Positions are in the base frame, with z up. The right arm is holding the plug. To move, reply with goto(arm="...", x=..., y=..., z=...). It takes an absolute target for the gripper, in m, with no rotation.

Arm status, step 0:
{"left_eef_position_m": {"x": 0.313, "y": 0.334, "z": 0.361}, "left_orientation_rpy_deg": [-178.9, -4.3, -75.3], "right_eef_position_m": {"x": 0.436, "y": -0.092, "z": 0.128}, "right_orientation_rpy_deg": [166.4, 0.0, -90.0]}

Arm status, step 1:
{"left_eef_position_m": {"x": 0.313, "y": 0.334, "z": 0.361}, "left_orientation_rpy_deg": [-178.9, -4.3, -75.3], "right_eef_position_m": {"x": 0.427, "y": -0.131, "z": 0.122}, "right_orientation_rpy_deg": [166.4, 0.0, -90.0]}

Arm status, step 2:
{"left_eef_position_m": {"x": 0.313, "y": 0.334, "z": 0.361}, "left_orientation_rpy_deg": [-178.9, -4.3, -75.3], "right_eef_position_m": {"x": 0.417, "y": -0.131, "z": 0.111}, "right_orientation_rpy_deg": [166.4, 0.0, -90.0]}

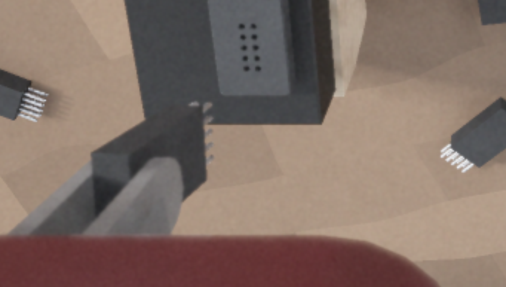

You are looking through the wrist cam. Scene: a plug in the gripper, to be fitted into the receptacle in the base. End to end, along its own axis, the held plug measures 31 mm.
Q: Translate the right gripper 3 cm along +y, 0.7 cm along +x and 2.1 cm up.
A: goto(arm="right", x=0.424, y=-0.101, z=0.132)
